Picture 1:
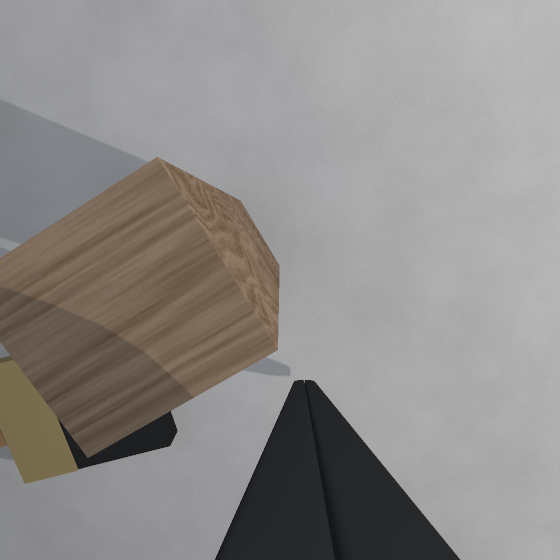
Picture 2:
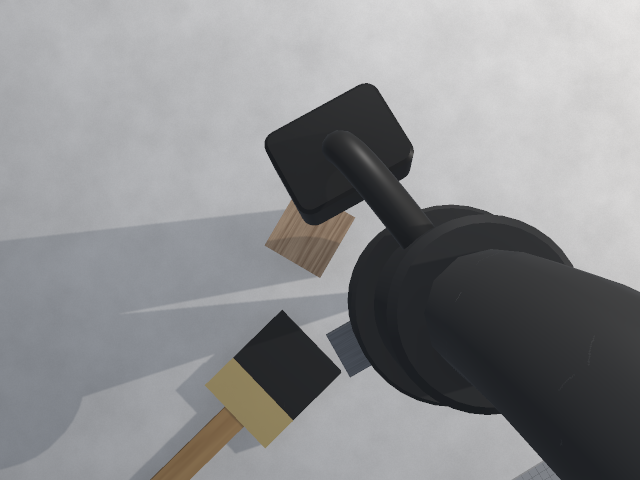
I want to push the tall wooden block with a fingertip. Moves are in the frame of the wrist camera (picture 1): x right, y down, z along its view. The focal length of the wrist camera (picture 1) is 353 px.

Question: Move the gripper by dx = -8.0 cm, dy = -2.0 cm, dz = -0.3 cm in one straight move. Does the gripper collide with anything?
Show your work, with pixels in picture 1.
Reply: Path of the gripper's tip: (304, 383) to (128, 341)
Height above the table: 0.6 cm to 0.6 cm
After 7.0 cm, a finger hits the paintbrush at (137, 356).
Answer: Yes.

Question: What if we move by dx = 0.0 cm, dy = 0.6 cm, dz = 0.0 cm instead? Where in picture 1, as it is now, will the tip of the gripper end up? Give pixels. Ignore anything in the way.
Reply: (303, 397)
